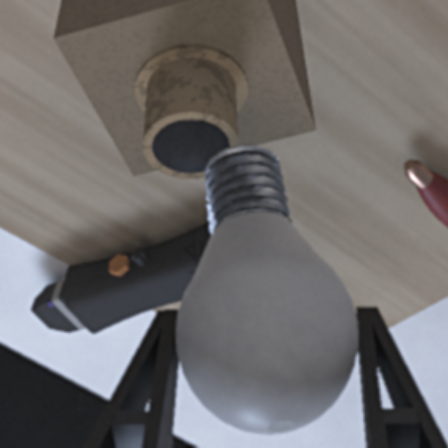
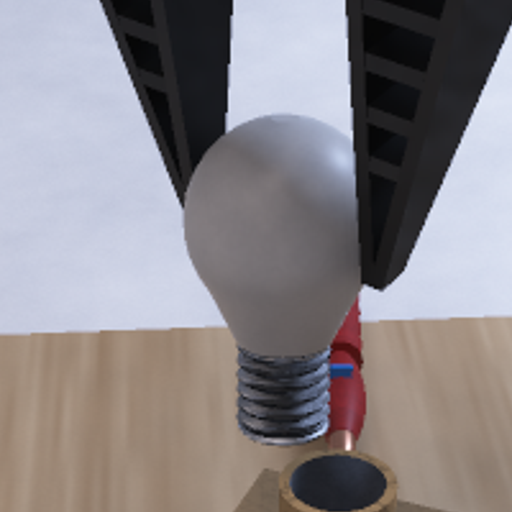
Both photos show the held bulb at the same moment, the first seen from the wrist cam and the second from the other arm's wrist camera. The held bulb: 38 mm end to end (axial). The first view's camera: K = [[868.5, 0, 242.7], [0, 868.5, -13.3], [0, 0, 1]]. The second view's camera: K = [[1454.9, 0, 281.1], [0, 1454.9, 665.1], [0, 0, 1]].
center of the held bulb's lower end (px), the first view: (241, 167)
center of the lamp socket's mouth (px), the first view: (191, 146)
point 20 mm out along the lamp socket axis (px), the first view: (190, 251)
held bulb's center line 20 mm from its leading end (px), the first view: (260, 287)
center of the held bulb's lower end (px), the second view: (283, 427)
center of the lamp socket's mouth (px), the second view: (338, 482)
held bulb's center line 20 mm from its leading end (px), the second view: (284, 274)
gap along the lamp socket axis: 6.0 mm
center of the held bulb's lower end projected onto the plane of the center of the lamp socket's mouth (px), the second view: (283, 465)
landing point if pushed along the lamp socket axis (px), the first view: (240, 138)
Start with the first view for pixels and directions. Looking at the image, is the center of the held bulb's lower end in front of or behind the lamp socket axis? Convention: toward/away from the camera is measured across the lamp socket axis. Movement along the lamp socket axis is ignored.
in front
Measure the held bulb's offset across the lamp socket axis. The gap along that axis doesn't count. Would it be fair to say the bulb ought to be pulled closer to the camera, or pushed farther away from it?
pushed
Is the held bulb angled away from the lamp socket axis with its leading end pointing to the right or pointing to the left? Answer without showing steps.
left
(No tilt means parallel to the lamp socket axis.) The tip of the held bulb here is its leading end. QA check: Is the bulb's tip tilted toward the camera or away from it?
The tip is tilted 6° toward the camera.
